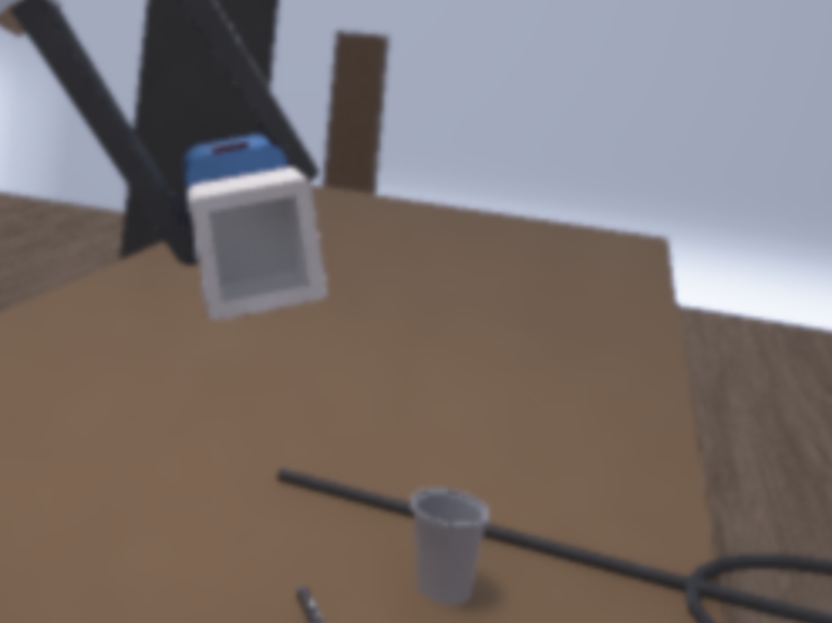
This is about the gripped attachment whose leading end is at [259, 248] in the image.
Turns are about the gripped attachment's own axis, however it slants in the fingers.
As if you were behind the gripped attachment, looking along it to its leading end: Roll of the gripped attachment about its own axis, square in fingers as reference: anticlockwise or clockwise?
Anticlockwise
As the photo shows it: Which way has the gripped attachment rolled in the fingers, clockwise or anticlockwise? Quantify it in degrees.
Clockwise, 25.9°
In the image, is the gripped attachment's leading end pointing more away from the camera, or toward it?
Toward
